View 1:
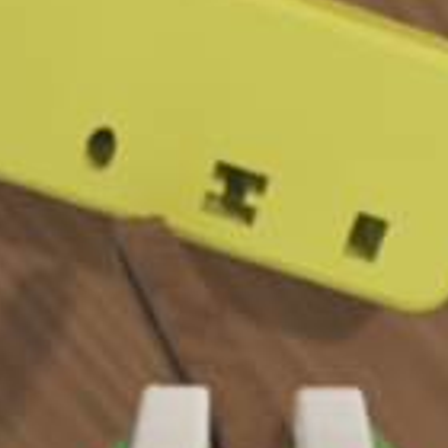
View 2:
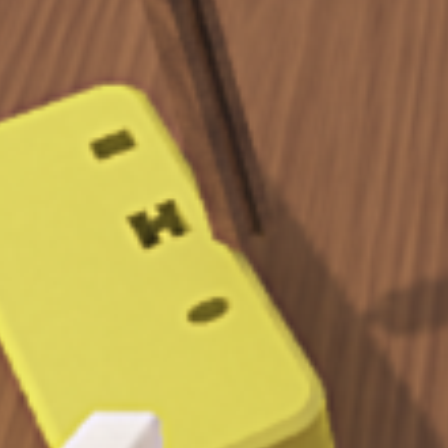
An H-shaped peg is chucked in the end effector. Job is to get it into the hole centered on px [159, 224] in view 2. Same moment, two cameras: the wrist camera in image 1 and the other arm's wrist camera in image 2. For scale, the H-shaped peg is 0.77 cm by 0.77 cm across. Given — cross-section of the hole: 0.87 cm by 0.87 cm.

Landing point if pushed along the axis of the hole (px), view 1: (139, 234)
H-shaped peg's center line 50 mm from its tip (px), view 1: (224, 399)
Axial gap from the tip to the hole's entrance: 2.6 mm
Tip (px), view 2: (244, 235)
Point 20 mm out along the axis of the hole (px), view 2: (135, 143)
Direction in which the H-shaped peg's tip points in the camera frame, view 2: [0.10, 0.81, 0.58]

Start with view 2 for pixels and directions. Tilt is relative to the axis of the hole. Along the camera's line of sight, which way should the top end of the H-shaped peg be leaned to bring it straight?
Toward the camera

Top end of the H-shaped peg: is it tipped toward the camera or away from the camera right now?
away

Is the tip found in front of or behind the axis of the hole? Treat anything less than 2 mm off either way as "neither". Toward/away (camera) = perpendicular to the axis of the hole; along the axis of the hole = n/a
In front
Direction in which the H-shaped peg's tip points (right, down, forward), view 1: [-0.28, -0.40, 0.87]
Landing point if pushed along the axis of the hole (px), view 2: (246, 245)

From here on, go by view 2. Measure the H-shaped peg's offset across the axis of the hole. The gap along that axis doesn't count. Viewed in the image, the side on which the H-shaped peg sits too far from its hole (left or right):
Right
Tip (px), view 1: (138, 239)
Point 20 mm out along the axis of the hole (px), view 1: (236, 231)

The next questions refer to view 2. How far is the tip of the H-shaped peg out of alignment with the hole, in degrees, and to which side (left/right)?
1.9 degrees, right

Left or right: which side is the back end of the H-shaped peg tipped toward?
Left
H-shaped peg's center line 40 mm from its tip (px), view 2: (184, 23)

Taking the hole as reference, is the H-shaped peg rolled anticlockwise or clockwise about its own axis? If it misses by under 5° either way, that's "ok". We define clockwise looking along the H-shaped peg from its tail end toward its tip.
Anticlockwise
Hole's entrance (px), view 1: (234, 194)
